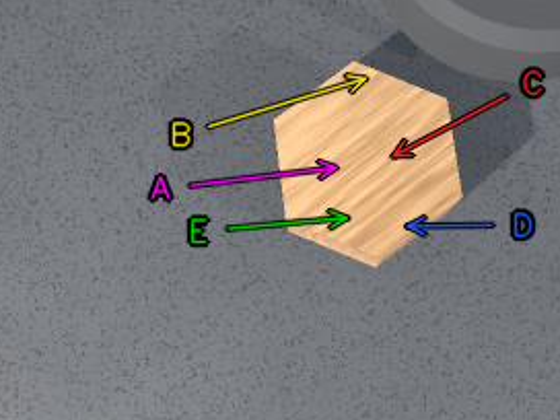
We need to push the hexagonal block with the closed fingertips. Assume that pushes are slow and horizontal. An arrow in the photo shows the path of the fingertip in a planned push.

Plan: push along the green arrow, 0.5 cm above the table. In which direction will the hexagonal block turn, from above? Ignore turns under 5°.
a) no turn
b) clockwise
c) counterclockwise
c
